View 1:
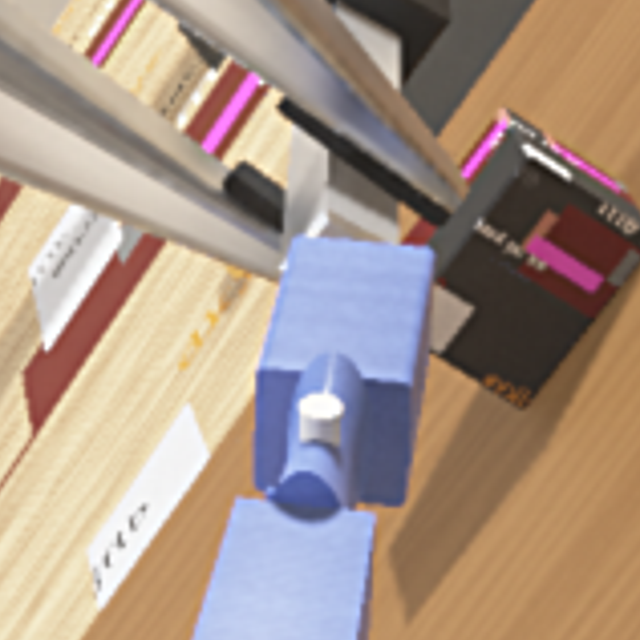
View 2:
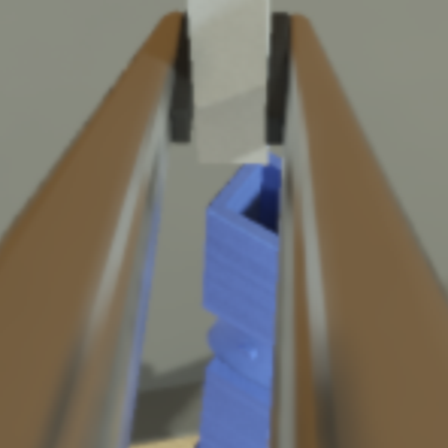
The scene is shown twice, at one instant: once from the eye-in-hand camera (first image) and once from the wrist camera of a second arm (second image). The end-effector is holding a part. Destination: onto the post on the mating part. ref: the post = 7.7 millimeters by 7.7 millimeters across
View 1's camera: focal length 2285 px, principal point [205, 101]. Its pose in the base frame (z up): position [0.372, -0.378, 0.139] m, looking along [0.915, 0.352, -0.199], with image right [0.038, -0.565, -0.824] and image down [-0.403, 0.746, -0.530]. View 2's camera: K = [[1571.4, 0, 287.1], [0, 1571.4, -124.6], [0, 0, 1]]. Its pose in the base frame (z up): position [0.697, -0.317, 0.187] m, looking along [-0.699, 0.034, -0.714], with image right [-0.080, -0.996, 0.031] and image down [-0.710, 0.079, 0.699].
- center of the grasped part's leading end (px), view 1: [361, 300]
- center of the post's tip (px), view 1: [339, 263]
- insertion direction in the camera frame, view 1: [0.07, -0.47, 0.88]
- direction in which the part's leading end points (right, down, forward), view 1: [0.18, -0.47, 0.87]
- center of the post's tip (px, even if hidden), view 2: [235, 138]
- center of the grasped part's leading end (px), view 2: [273, 198]
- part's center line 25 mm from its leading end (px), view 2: [262, 320]
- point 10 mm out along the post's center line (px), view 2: [237, 188]
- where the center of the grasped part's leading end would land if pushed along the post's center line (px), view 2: [272, 140]
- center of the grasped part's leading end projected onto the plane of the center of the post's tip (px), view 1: [363, 227]
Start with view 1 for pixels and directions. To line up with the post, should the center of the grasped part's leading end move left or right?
left
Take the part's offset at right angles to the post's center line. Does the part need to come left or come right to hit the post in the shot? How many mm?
Left, 2 mm
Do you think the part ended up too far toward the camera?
Yes
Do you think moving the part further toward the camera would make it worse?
Yes
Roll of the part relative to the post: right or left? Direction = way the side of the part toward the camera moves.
left
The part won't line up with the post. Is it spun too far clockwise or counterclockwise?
It's spun 31° too far counterclockwise.
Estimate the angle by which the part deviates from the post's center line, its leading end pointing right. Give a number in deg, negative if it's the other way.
6
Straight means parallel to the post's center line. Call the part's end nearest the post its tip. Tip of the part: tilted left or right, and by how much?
Right by 6°
